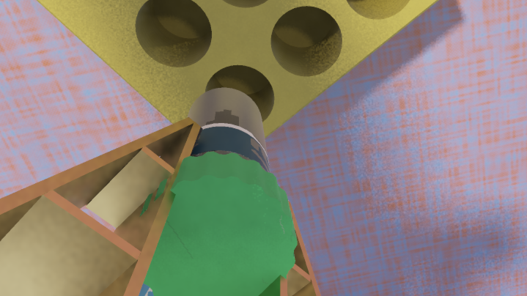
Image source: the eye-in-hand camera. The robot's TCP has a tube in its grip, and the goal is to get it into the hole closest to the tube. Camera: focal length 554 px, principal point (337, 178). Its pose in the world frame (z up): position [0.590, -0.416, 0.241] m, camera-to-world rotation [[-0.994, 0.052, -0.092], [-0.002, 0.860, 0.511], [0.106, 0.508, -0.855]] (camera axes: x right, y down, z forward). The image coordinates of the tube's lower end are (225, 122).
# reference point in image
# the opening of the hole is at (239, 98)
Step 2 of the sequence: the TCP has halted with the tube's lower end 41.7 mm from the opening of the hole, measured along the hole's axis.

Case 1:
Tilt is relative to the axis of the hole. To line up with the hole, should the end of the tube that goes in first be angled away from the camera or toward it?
toward

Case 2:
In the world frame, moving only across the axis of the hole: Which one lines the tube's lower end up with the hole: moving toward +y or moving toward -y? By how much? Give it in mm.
9 mm +y

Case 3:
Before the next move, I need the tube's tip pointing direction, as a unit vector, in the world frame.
[0.06, 0.15, -0.99]

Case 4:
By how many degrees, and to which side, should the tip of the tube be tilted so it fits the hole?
1.6° to the right

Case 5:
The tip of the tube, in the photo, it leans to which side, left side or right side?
left

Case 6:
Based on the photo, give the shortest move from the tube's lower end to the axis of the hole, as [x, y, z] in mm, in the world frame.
[-1.9, 9.0, 0.0]

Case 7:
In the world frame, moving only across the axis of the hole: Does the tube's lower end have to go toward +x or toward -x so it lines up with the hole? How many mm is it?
2 mm -x

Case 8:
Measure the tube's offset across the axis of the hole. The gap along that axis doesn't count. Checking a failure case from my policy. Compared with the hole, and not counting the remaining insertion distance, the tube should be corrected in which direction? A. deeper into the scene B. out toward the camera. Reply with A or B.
A

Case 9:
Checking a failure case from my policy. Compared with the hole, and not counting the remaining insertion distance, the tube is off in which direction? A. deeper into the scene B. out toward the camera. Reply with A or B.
B

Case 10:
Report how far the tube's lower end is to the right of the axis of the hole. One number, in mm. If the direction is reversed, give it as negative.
-4

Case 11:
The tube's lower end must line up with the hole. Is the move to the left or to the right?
Right

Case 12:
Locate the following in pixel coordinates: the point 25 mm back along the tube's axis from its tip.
(223, 148)

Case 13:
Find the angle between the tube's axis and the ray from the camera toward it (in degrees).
15.8

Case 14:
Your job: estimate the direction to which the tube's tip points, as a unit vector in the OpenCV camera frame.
[-0.17, -0.37, 0.92]

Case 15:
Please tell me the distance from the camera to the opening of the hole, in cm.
21.9 cm

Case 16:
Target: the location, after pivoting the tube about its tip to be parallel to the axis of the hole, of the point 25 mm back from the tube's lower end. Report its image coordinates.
(219, 161)

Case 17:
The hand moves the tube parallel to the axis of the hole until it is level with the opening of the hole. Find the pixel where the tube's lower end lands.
(232, 76)
